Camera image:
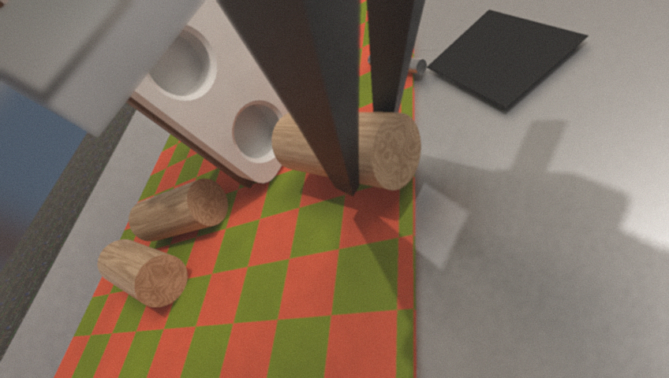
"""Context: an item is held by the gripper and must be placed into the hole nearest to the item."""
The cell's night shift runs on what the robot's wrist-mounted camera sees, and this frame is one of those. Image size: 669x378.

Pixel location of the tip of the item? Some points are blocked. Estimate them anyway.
(296, 141)
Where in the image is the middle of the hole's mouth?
(260, 132)
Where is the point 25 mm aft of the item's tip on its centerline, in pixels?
(331, 144)
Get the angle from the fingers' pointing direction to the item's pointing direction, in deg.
55°
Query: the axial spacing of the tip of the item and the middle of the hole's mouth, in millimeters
28.9 mm
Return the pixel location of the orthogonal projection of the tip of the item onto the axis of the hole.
(292, 136)
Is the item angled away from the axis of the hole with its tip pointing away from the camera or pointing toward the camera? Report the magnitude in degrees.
0°
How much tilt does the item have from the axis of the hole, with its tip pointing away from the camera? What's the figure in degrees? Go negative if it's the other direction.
0
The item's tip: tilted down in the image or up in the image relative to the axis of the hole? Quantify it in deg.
Down, 1°
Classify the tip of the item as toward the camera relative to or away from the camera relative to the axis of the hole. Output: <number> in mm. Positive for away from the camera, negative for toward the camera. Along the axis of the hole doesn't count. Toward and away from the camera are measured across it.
2.3
